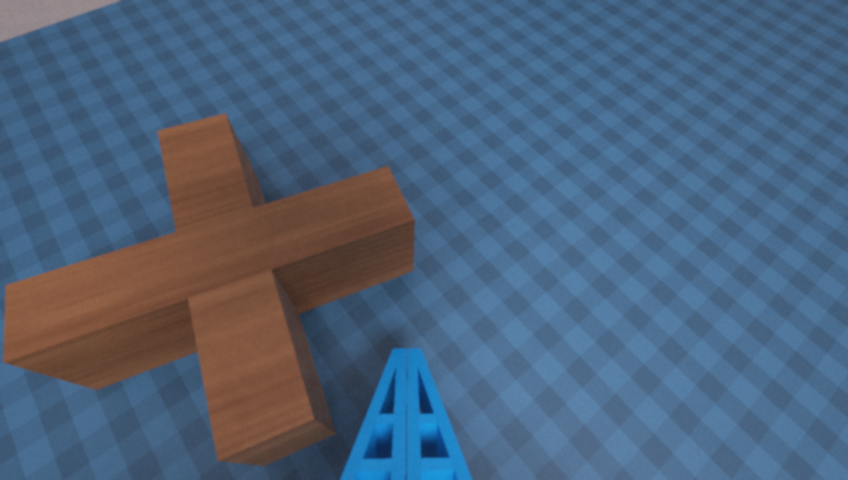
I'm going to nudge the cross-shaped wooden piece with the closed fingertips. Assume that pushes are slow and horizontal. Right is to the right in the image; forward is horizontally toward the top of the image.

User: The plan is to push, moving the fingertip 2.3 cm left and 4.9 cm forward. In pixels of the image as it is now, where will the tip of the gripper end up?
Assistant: [338, 211]

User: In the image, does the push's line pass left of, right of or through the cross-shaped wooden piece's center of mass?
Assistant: Right of it

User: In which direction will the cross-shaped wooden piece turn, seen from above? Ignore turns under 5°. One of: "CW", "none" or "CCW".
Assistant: CCW

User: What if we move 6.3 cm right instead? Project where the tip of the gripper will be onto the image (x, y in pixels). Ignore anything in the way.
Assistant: [631, 363]

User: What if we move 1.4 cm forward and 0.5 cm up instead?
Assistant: [407, 307]

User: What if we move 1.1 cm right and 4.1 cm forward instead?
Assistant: [443, 234]

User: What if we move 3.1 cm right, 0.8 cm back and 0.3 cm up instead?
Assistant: [524, 390]

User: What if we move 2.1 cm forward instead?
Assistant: [408, 290]
